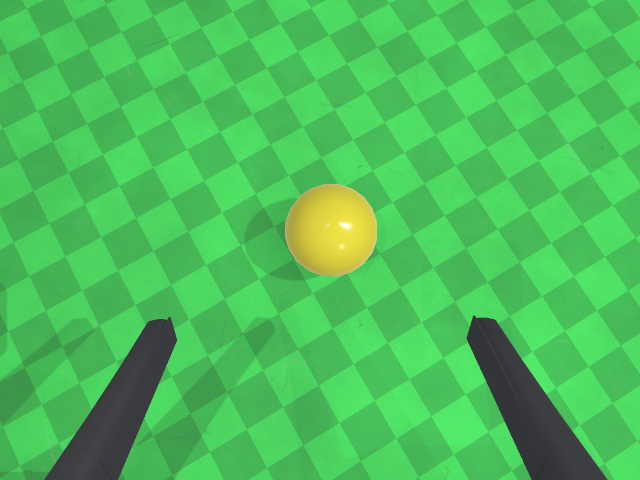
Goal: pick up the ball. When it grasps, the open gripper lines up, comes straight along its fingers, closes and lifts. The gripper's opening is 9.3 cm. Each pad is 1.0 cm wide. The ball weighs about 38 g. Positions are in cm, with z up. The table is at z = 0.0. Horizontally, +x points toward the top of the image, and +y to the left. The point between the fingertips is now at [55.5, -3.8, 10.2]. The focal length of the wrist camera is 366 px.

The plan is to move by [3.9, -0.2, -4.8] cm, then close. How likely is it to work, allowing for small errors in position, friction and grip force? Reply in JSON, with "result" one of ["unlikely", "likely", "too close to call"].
{"result": "unlikely"}
